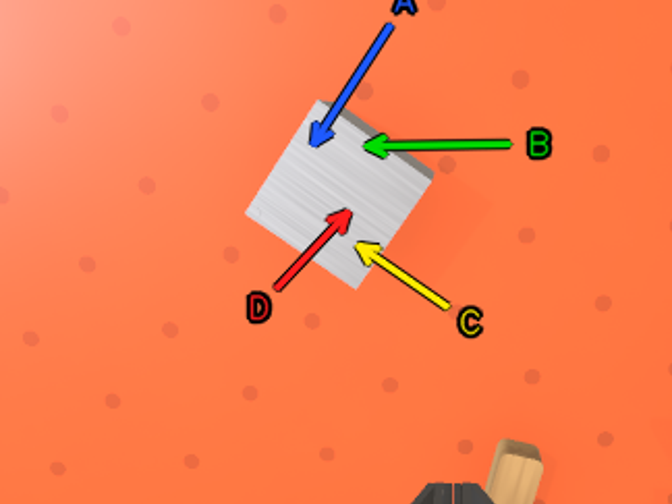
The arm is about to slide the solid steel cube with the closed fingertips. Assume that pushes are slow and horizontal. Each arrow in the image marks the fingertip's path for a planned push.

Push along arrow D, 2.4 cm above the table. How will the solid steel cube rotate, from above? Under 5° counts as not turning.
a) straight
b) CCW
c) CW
b
